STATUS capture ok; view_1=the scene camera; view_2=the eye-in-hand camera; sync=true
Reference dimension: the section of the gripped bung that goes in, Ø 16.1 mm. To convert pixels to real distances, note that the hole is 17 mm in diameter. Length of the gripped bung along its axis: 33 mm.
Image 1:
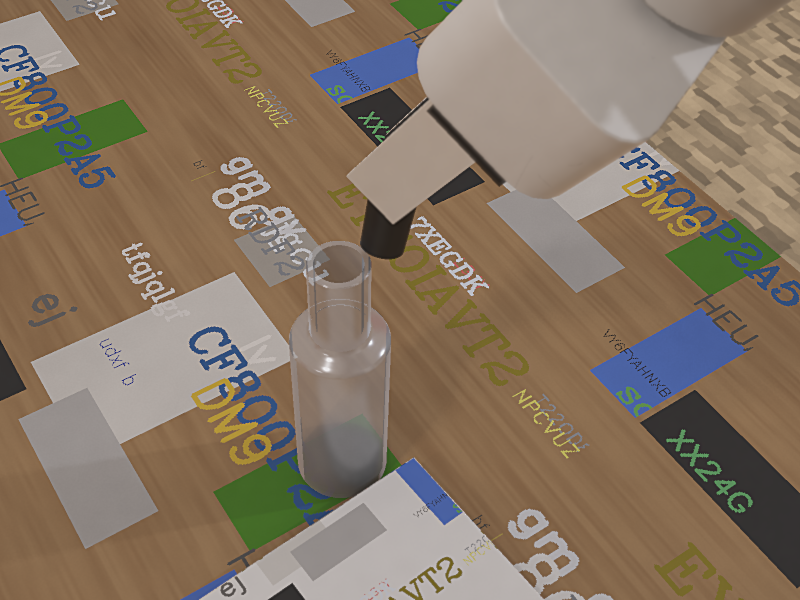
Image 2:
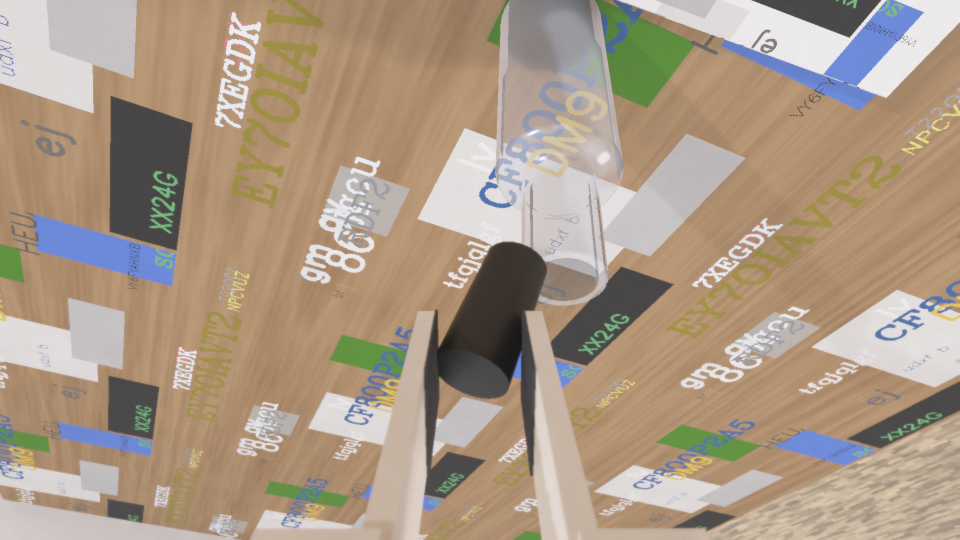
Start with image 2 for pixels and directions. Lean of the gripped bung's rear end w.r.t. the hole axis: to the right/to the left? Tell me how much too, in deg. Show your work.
Tip at (516, 264)
30 mm back along its center line: (474, 364)
If it were straight, that would be at (516, 372)
The difference has a component of 41.5 px to the left
At about 4.74 px/mm, that's 41.5 / 4.74 = 8.8 mm
Its rear end leans asin(8.8 / 30) = 17° that way, so its tip points to the right
Answer: 17° left

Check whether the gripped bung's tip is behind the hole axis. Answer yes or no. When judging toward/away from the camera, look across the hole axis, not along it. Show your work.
Image 2: tip at (516, 264), hole at (564, 280)
Image 1: tip at (382, 246), hole at (338, 263)
Let g be the gap along the axis, d the offset away from image 2's camera, and s the offset to the right in image 2
s ≈ -11.6 mm
In image 2 it looks -4.5 mm out along the axis: 0.77 g + 0.63 d + 0.03 s = -4.5
In image 1 it looks 14.5 mm across the axis (right is positive): -0.86 d - 0.51 s = 14.5
Solving: g = 2.8 mm, d = -10.0 mm
Answer: no

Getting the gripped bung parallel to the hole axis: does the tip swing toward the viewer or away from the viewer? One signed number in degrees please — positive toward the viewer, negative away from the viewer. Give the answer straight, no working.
2

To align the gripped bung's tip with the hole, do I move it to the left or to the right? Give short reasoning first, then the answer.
Tip at (516, 264), hole at (564, 280)
Gap along the axis ≈ 2.8 mm
Pushed straight in, it lands at (516, 255)
Its miss has a component of 47.3 px to the left
Scale that way ≈ 4.07 px/mm
Offset = 47.3 / 4.07 = 11.6 mm
Answer: right

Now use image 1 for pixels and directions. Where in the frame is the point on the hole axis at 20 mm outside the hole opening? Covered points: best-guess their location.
(337, 221)

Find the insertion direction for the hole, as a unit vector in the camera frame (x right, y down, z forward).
[-0.03, 0.65, 0.76]

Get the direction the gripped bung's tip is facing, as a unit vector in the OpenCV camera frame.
[-0.20, 0.80, 0.57]

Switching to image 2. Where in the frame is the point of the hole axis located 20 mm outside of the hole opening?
(568, 346)

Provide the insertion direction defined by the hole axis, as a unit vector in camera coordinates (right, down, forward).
[0.04, -0.76, 0.65]

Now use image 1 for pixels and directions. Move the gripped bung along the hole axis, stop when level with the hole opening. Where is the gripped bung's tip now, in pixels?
(382, 252)

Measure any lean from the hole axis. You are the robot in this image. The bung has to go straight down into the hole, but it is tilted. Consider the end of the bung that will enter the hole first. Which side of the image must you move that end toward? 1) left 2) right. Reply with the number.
2

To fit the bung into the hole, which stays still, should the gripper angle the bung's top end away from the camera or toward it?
Angle the top end 14 degrees toward the camera.

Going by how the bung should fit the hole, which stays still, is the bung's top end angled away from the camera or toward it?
The top end is angled 14 degrees away from the camera.
